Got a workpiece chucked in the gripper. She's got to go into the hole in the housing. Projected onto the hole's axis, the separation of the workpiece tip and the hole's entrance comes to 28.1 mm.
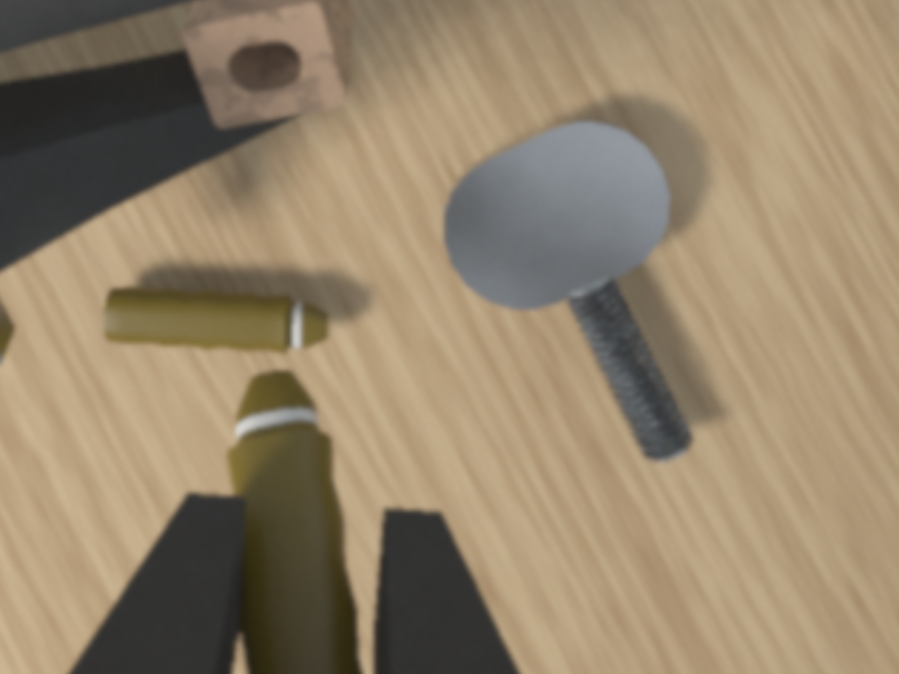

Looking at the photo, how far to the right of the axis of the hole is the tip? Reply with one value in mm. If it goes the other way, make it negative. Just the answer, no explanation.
6.7
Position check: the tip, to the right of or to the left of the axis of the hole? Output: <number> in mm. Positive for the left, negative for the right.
-6.7
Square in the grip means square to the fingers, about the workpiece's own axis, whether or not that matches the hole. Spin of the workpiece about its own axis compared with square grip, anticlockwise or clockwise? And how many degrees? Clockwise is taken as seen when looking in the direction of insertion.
11° anticlockwise
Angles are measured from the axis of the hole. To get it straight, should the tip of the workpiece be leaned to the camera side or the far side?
Lean it 17° to the far side.
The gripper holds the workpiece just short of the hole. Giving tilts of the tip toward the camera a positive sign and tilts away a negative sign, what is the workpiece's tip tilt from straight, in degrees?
+17°
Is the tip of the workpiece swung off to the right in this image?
No.
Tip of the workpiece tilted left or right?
Left
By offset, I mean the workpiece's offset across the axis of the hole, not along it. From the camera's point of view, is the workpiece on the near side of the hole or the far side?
The far side.
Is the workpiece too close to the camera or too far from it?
Too far
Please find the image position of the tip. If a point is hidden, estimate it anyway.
x=272, y=377
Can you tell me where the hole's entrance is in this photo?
x=265, y=67
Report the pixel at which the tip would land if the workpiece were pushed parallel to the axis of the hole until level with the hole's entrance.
x=295, y=209
